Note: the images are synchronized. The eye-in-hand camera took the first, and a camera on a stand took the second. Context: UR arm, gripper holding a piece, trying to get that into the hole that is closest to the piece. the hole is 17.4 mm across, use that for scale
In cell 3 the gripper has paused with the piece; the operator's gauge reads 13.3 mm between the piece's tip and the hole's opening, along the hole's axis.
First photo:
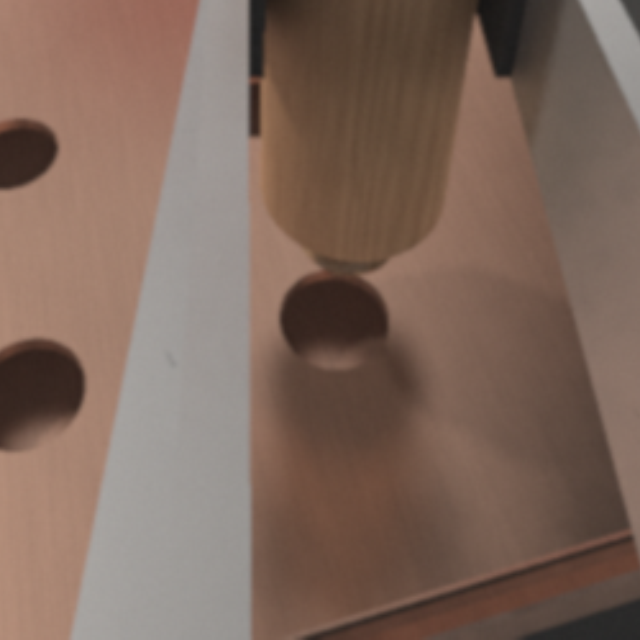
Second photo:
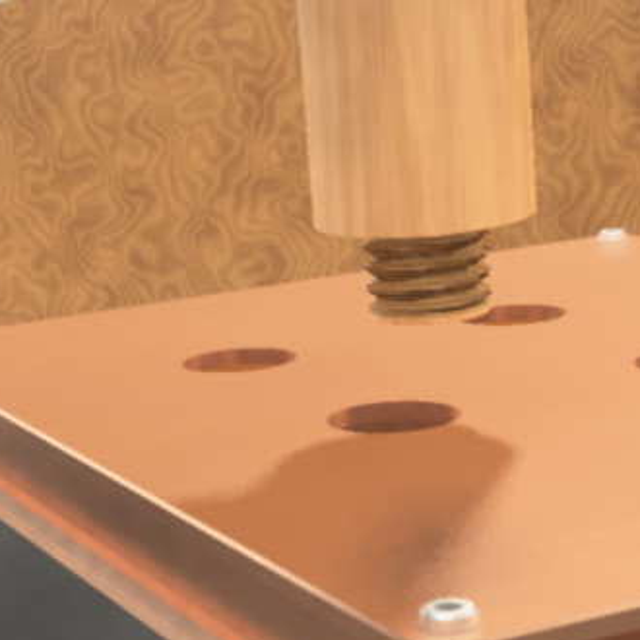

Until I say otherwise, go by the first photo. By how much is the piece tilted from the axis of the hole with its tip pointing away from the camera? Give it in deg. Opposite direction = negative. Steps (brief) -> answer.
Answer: Tip at (347, 234)
30 mm back along its center line: (359, 94)
If it were straight, that would be at (354, 91)
The difference has a component of 2.5 px towards the camera
At about 5.18 px/mm, that's 2.5 / 5.18 = 0.5 mm
Its top leans asin(0.5 / 30) = 1° that way, so its tip points away from the camera
Final answer: 1
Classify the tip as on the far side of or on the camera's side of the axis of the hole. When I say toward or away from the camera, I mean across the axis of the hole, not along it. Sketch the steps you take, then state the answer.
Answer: The first photo: tip at (347, 234), hole at (334, 317)
The second photo: tip at (430, 312), hole at (393, 416)
Let g be the gap along the axis, d the offset away from the first photo's camera, and s the offset to the right in the first photo
s ≈ 1.5 mm
In the first photo it looks 11.8 mm out along the axis: 0.56 g + 0.83 d - 0.01 s = 11.8
In the second photo it looks 12.8 mm out along the axis: 0.97 g + 0.03 d - 0.23 s = 12.8
Solving: g = 13.4 mm, d = 5.2 mm
Final answer: Far side
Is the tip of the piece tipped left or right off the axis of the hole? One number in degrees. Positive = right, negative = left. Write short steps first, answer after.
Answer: Tip at (347, 234)
30 mm back along its center line: (359, 94)
If it were straight, that would be at (354, 91)
The difference has a component of 5.1 px right
At about 7.27 px/mm, that's 5.1 / 7.27 = 0.7 mm
Its top leans asin(0.7 / 30) = 1° that way, so its tip points left
Final answer: -1
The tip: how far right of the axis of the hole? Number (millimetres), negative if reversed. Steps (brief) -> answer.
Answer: Tip at (347, 234), hole at (334, 317)
Gap along the axis ≈ 13.3 mm
Pushed straight in, it lands at (344, 288)
Its miss has a component of 9.5 px right
Scale that way ≈ 6.32 px/mm
Offset = 9.5 / 6.32 = 1.5 mm
Final answer: 1.5
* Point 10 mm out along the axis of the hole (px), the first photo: (335, 276)
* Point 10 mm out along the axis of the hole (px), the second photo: (388, 339)
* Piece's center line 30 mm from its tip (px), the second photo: (414, 69)
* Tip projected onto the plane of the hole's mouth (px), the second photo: (435, 415)
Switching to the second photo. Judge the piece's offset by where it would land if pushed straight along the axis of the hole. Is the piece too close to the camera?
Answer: Yes.
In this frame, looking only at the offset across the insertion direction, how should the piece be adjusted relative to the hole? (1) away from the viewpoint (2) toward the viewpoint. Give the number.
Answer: 1
